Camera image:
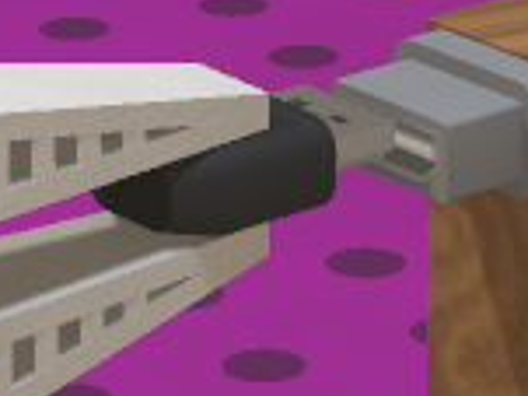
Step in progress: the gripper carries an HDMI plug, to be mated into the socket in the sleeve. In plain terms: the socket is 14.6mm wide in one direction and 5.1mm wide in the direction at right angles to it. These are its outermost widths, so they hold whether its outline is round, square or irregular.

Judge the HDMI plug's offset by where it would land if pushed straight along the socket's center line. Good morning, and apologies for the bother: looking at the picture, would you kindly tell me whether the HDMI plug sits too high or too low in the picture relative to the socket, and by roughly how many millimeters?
Too high, by 3 mm
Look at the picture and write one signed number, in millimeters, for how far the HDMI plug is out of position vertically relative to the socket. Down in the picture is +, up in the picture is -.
-3 mm
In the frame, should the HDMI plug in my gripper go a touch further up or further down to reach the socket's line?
down
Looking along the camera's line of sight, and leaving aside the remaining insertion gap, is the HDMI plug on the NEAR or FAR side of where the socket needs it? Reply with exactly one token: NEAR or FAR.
FAR
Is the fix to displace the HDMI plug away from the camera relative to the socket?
No
